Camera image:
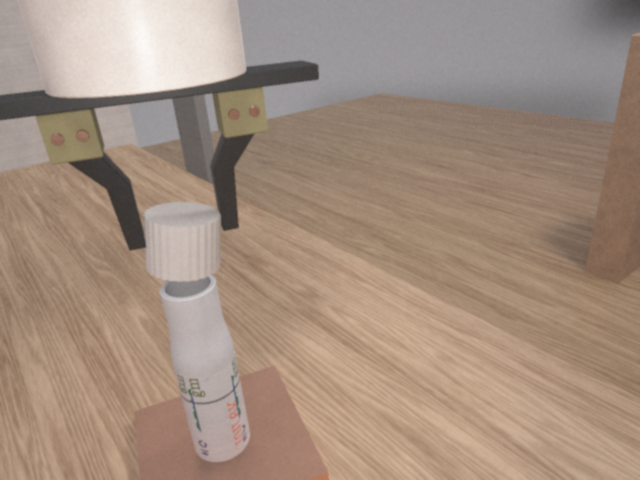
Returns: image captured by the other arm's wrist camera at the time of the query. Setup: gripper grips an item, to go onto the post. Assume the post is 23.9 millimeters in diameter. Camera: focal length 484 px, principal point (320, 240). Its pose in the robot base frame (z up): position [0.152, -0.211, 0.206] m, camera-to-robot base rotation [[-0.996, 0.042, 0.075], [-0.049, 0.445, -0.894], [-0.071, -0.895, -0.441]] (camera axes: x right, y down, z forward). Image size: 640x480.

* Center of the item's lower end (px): (183, 265)
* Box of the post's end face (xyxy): [160, 271, 214, 299]
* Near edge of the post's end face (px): (190, 298)
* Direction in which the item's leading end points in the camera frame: [-0.09, 0.92, 0.38]
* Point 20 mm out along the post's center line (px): (178, 243)
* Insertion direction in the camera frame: [0.07, 0.89, 0.44]
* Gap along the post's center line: 8.8 mm
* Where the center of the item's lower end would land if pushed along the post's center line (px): (187, 282)

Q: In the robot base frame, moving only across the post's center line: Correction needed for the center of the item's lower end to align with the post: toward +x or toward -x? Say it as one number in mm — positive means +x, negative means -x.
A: -0.7

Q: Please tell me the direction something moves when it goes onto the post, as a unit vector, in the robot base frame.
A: [0.00, 0.00, -1.00]

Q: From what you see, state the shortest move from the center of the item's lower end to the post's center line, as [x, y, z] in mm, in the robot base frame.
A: [-0.7, 2.0, 0.0]

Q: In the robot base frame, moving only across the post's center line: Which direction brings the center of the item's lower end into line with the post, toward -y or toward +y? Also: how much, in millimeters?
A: 2.0 mm +y

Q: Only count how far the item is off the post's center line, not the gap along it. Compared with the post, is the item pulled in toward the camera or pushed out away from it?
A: Pushed out

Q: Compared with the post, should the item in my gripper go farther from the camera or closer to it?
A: It should go closer to the camera.
